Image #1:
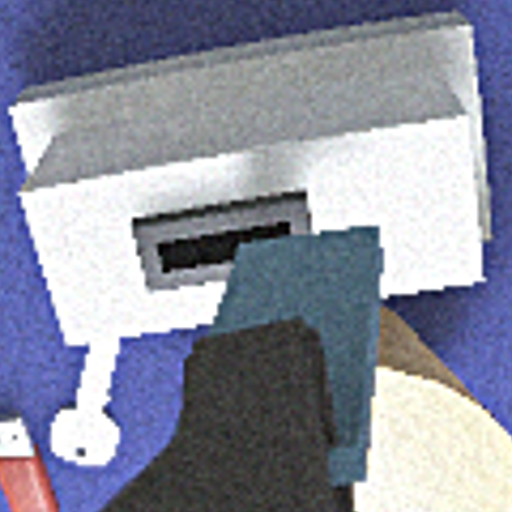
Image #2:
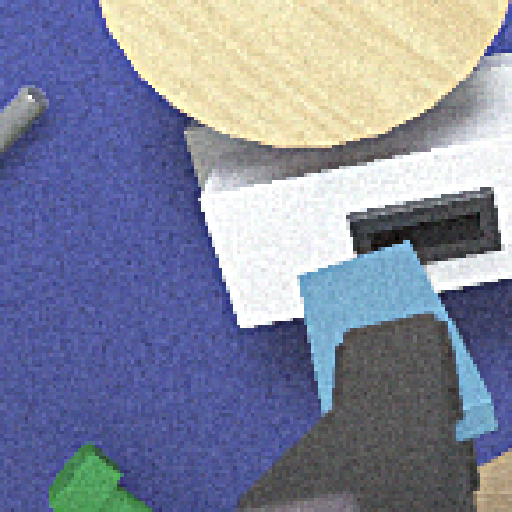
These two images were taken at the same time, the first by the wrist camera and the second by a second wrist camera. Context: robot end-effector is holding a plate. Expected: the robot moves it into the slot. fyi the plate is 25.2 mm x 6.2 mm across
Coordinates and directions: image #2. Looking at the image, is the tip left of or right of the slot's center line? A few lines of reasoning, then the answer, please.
Tip at (356, 270), slot at (426, 235)
Gap along the axis ≈ 8.7 mm
Pushed straight in, it lands at (356, 253)
Its miss has a component of 71.8 px left
Scale that way ≈ 4.43 px/mm
Offset = 71.8 / 4.43 = 16.2 mm
Answer: left
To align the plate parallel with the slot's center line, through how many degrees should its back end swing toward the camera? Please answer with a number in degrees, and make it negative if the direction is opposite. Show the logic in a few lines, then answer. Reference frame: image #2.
If it were straight, the plate would be seen about 26° from end-on
It's seen about 25° from end-on
Its back end leans 26 - 25 = 1° toward the camera, so its tip points away from the camera
Answer: -1
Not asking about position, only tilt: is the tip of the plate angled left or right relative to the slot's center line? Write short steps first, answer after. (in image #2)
Tip at (356, 270)
20 mm back along its center line: (371, 311)
If it were straight, that would be at (357, 314)
The difference has a component of 14.0 px right
At about 5.12 px/mm, that's 14.0 / 5.12 = 2.7 mm
Its back end leans asin(2.7 / 20) = 8° that way, so its tip points left
Answer: left
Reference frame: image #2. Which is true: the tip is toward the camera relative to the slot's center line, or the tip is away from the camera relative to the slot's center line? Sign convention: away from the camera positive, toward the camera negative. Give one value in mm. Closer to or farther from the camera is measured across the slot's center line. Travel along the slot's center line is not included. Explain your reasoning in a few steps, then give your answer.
Image #2: tip at (356, 270), slot at (426, 235)
Image #1: tip at (311, 248), slot at (224, 247)
Let g be the gap along the axis, d the offset away from image #2's camera, and s the offset to the right in image #2
s ≈ -16.2 mm
In image #2 it looks 4.1 mm out along the axis: 0.41 g + 0.91 d + 0.1 s = 4.1
In image #1 it looks -1.3 mm out along the axis: 0.43 g - 0.89 d + 0.17 s = -1.3
Solving: g = 8.5 mm, d = 2.5 mm
Answer: 2.5
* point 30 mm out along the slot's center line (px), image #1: (217, 327)
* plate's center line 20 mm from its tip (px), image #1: (300, 304)
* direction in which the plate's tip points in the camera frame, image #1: [0.16, -0.53, 0.83]
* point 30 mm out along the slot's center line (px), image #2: (439, 297)
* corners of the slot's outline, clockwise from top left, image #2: (368, 233), (479, 212), (483, 238), (373, 258)
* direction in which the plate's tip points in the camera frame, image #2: [-0.16, -0.47, 0.87]
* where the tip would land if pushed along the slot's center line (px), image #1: (309, 228)
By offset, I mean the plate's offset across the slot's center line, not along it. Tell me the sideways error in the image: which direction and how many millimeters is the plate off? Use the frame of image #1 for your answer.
Right, 15.9 mm
